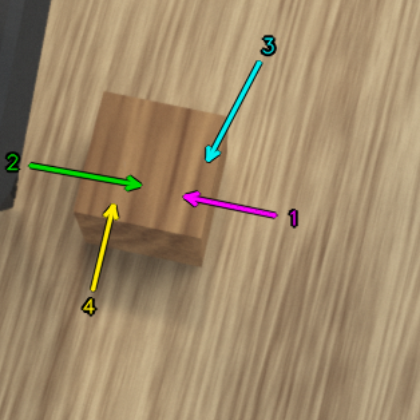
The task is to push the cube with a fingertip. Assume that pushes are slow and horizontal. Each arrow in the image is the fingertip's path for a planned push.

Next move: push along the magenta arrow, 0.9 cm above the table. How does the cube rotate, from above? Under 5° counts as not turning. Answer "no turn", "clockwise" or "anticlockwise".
no turn
